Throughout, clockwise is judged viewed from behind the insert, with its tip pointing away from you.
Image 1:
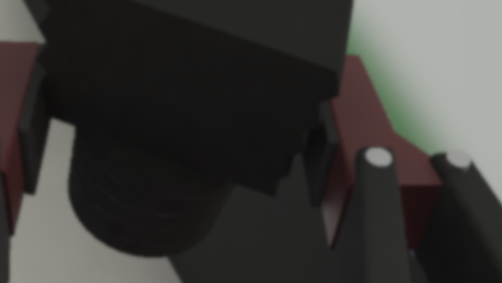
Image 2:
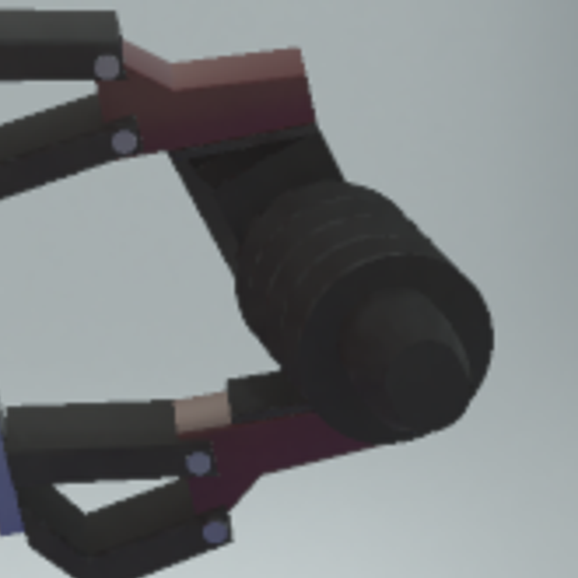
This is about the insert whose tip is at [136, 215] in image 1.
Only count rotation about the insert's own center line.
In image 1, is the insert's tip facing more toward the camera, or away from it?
away

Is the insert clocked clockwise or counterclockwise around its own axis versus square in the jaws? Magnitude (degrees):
15° clockwise
